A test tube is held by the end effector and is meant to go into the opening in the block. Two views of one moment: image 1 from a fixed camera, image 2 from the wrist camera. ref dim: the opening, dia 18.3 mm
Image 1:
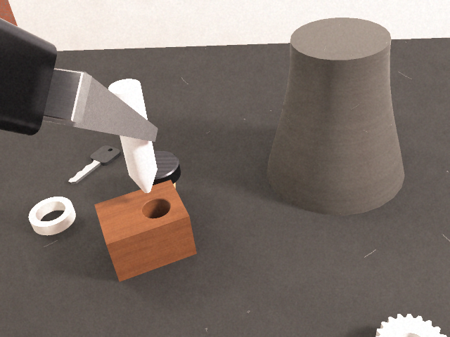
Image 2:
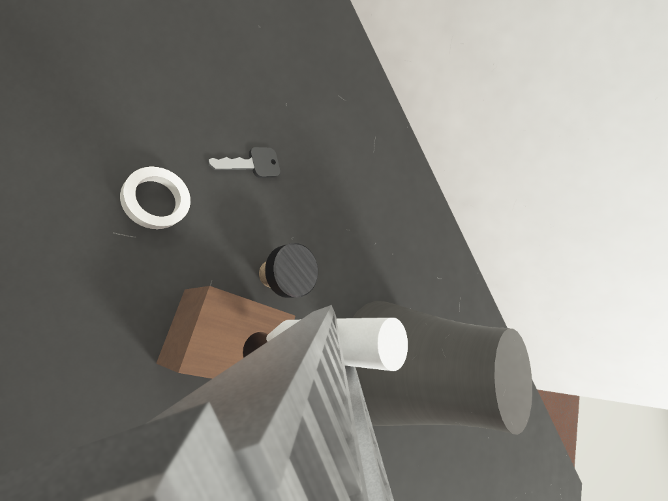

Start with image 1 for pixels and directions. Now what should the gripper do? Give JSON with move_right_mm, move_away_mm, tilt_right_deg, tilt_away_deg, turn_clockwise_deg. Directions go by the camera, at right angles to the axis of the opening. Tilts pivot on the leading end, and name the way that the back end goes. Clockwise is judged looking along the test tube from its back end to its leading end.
{"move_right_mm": 2.8, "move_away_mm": -6.0, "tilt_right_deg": -2, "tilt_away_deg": -2, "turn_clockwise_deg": 0}
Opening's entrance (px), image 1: [156, 207]
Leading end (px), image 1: [147, 191]
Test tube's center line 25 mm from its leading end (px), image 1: [140, 158]
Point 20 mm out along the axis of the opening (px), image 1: [150, 184]
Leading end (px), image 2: [270, 338]
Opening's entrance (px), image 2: [259, 349]
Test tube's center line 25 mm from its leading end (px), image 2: [302, 339]
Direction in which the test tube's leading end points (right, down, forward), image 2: [-0.71, 0.16, 0.69]
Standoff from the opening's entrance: 11 mm
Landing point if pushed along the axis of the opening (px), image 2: [259, 336]
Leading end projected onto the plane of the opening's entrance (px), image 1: [150, 203]
